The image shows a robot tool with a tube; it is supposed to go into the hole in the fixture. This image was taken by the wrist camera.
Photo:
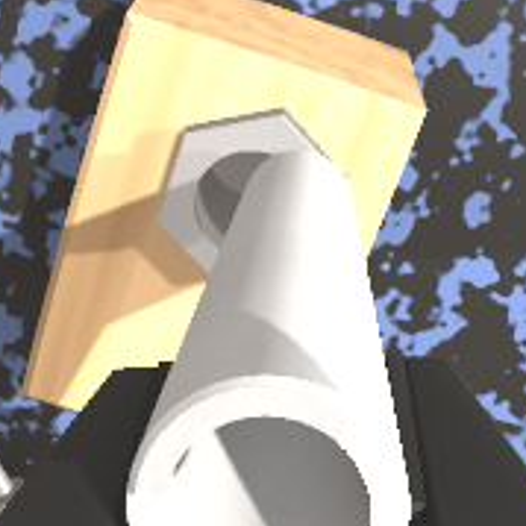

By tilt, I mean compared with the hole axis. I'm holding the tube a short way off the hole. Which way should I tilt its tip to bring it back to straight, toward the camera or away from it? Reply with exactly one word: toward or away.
toward

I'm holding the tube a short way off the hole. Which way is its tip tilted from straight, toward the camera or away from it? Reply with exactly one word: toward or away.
away

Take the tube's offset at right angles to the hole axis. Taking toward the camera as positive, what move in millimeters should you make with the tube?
-4.1 mm

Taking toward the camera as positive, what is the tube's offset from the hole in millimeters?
4.1 mm

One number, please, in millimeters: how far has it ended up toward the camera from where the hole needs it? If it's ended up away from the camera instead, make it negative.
+4.1 mm

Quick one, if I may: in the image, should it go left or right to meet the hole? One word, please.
left

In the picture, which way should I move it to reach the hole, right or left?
left

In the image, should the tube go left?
Yes
